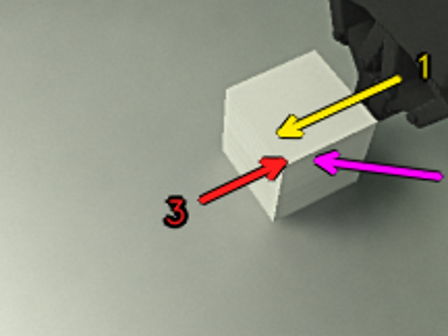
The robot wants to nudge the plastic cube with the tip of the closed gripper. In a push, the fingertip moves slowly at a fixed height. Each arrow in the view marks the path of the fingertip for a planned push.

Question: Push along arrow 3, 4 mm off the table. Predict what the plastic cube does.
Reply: It slides along with almost no turn.
